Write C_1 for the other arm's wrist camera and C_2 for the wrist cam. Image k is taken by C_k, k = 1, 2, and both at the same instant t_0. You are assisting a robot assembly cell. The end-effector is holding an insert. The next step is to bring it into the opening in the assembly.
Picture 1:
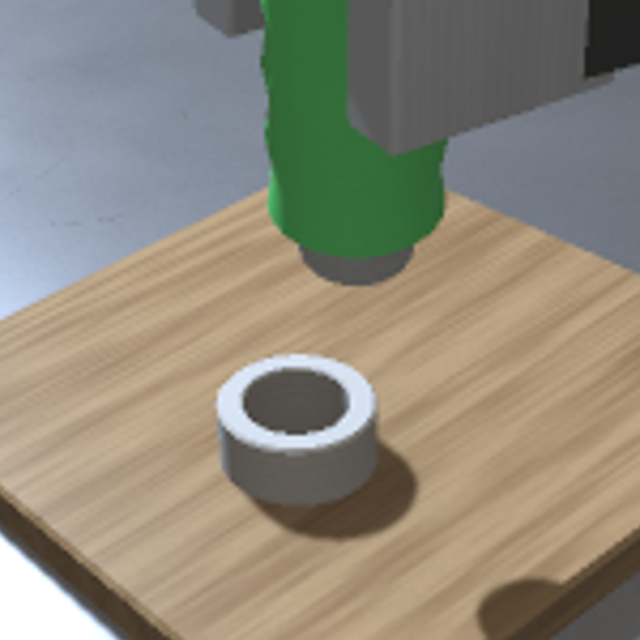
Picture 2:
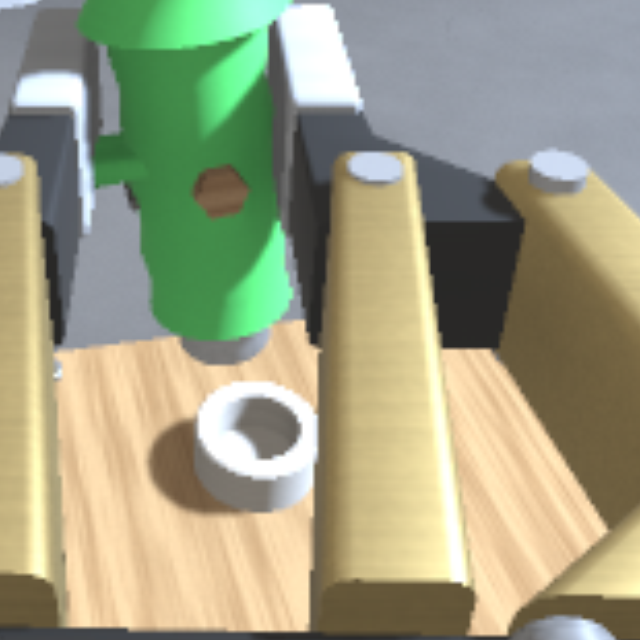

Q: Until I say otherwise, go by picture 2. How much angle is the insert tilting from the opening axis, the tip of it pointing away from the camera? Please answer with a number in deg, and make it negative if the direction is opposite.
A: -4
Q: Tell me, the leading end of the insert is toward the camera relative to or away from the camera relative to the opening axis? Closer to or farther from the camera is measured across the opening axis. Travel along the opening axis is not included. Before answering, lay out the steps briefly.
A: Picture 2: tip at (224, 337), opening at (257, 425)
Picture 1: tip at (356, 250), opening at (296, 399)
Let g be the gap along the axis, d the offset away from picture 2's camera, and s the offset to the right in picture 2
s ≈ -5.2 mm
In picture 2 it looks 10.6 mm out along the axis: 0.68 g + 0.74 d + 0.02 s = 10.6
In picture 1 it looks 15.4 mm out along the axis: 0.79 g - 0.25 d + 0.55 s = 15.4
Solving: g = 21.5 mm, d = -5.2 mm
So: Toward
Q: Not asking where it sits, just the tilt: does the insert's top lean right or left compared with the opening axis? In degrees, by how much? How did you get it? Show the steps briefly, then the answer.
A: Tip at (224, 337)
30 mm back along its center line: (199, 135)
If it were straight, that would be at (234, 143)
The difference has a component of 36.5 px left
At about 8.66 px/mm, that's 36.5 / 8.66 = 4.2 mm
Its top leans asin(4.2 / 30) = 8° that way, so its tip points right
So: Left, 8°
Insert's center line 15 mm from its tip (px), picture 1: (355, 135)
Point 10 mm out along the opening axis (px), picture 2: (261, 375)
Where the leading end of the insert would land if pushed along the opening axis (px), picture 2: (219, 449)
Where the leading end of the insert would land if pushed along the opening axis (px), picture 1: (358, 412)
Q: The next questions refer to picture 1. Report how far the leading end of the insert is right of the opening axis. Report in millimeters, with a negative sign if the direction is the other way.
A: 6.9
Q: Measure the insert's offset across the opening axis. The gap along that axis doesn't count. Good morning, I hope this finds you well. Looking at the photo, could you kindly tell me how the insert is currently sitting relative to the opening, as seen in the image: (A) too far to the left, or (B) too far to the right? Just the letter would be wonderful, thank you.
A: B
